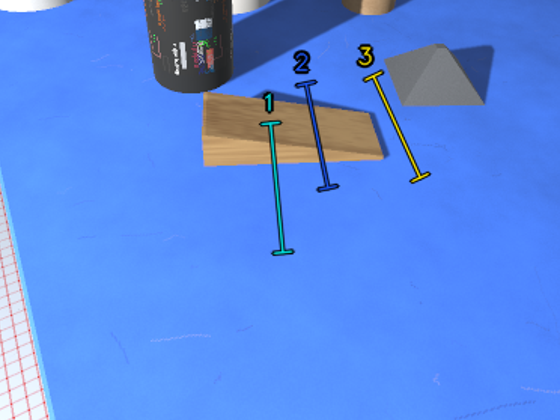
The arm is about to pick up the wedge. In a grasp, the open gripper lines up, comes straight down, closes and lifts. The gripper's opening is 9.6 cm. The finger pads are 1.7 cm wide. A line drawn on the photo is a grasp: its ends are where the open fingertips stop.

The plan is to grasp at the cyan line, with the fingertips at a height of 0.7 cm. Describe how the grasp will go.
A finger hits the wedge on the way in.
